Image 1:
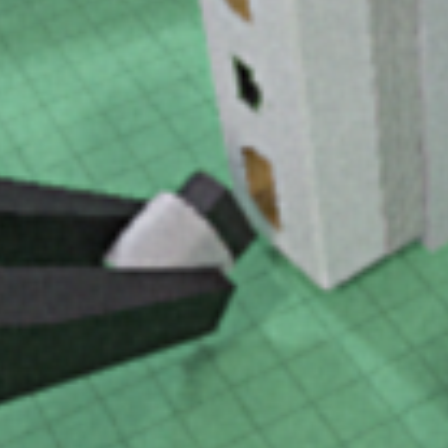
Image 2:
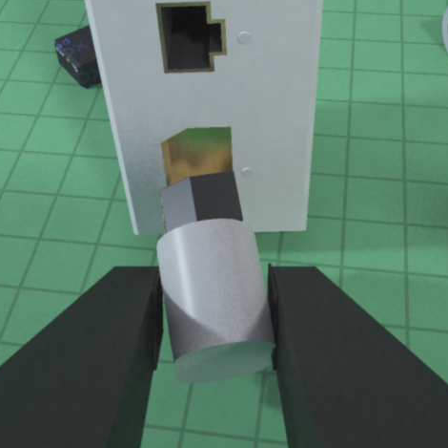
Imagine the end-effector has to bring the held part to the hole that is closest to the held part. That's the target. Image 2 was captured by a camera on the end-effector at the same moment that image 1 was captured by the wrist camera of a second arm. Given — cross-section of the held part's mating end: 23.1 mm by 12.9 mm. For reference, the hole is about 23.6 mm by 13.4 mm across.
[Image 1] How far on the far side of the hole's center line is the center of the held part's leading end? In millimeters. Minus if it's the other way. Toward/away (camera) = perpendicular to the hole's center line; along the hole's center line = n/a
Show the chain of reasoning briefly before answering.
Image 1: leading end at (225, 199), hole at (261, 185)
Image 2: leading end at (196, 203), hole at (198, 172)
Let g be the gap along the axis, d the offset away from image 1's camera, and s the offset downward in image 1
s ≈ -1.5 mm
In image 1 it looks 8.8 mm out along the axis: 0.93 g + 0.37 d = 8.8
In image 2 it looks -0.2 mm across the axis (right is positive): -0.62 d + 0.79 s = -0.2
Solving: g = 10.1 mm, d = -1.6 mm
Answer: -1.6
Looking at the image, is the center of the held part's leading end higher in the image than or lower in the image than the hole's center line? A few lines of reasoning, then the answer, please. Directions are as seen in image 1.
Leading end at (225, 199), hole at (261, 185)
Gap along the axis ≈ 10.1 mm
Pushed straight in, it lands at (260, 179)
Its miss has a component of 6.4 px toward the top of the picture
Scale that way ≈ 4.2 px/mm
Offset = 6.4 / 4.2 = 1.5 mm
Answer: higher
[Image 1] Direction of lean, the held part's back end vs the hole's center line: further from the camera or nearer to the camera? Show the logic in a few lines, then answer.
If it were straight, the held part would be seen about 70° from end-on
It's seen about 77° from end-on
Its back end leans 77 - 70 = 7° further from the camera, so its leading end points nearer to the camera
Answer: further
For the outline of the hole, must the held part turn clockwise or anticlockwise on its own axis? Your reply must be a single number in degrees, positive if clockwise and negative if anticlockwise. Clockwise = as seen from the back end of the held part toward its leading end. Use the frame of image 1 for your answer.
-3
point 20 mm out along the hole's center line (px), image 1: (192, 226)
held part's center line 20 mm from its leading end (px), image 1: (170, 263)
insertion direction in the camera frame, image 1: [0.78, -0.47, 0.42]
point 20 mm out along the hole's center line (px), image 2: (196, 252)
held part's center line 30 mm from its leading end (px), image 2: (223, 362)
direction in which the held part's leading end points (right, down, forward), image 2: [-0.16, -0.91, 0.39]
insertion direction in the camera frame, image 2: [0.01, -0.76, 0.64]
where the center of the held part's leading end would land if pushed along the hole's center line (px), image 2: (198, 164)
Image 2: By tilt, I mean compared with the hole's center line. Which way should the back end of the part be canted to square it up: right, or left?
It should be canted left.
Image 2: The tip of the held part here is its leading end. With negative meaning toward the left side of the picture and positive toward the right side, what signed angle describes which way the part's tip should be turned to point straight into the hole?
+11°
